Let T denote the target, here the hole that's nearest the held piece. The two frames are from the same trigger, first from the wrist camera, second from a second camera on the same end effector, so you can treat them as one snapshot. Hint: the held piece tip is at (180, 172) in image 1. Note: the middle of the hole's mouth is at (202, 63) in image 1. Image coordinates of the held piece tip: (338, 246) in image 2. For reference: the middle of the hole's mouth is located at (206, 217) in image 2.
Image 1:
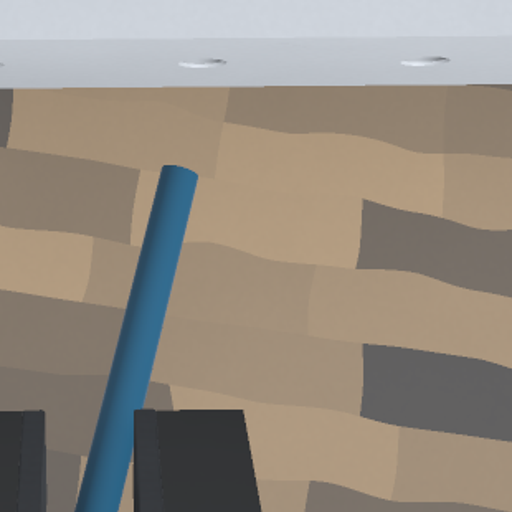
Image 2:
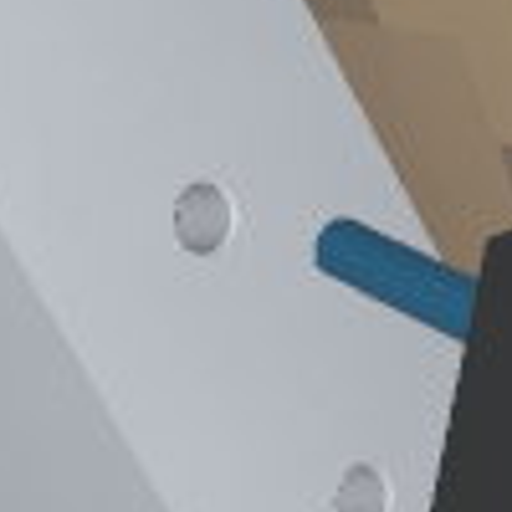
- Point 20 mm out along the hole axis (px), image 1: (208, 246)
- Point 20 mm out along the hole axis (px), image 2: (398, 206)
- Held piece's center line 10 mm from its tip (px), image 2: (434, 293)
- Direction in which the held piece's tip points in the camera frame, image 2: [-0.72, -0.26, 0.65]
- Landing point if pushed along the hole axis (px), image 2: (225, 251)
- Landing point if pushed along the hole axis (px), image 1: (177, 63)

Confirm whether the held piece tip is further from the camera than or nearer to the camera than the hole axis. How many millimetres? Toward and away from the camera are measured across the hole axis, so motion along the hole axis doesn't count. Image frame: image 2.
Further, 1.5 mm

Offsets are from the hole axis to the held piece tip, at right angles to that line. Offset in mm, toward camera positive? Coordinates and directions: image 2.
-1.5 mm

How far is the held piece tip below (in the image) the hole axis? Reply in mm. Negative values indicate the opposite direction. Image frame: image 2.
2.4

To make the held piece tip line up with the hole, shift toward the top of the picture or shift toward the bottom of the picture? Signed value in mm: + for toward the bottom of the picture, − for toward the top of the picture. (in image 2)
-2.4

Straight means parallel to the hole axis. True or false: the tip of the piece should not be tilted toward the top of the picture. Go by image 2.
True

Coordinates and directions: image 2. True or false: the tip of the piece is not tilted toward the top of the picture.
False
